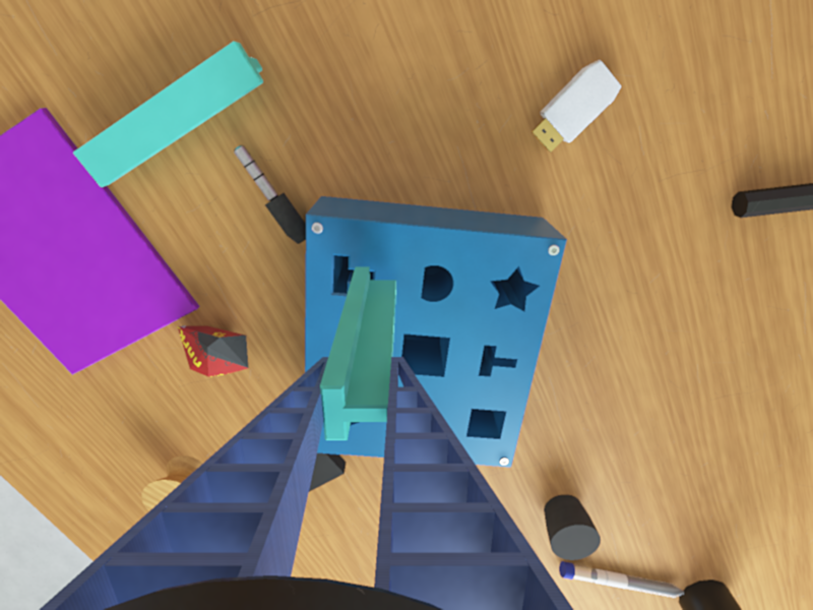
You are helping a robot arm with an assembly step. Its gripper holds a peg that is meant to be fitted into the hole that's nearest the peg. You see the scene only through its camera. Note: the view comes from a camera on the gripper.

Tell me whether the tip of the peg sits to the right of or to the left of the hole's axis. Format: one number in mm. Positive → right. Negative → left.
+11.6
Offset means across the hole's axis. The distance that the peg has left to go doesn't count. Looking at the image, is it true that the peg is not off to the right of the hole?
No
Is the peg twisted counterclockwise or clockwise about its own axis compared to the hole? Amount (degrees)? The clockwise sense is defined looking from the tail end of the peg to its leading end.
counterclockwise, 6°
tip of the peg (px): (376, 285)
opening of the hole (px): (353, 276)
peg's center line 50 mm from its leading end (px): (368, 335)
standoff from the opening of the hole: 6.7 mm
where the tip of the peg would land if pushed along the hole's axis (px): (377, 279)
